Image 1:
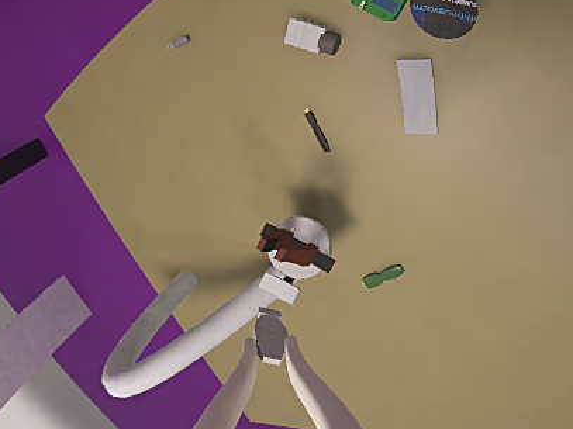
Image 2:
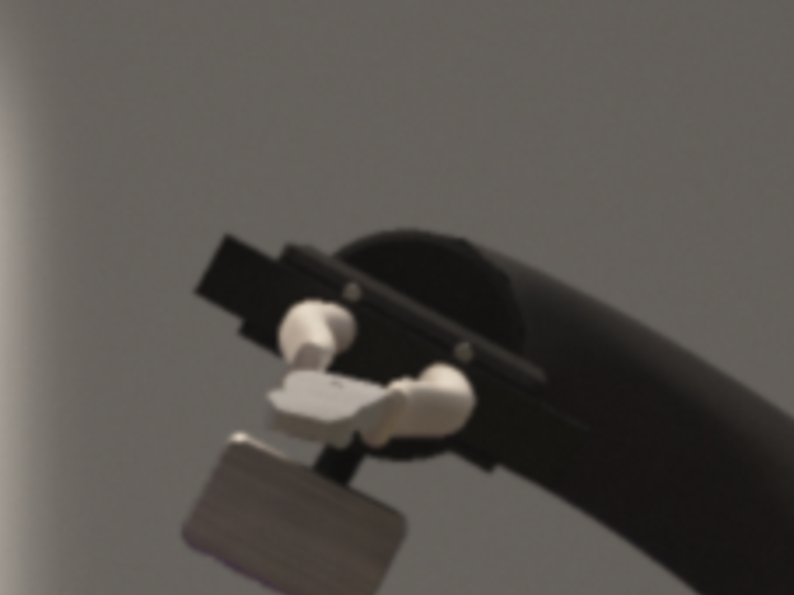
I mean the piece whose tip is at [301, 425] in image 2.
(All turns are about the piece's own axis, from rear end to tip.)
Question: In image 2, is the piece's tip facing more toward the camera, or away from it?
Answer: toward

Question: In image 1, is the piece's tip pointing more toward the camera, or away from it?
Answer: away

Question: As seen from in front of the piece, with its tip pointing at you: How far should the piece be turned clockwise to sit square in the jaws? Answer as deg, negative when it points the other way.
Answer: +16.0

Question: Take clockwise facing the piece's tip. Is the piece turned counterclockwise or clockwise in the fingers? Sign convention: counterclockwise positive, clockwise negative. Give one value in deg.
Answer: +16.0

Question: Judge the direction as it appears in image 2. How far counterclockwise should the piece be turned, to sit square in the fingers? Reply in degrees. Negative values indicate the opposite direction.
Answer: -16.0
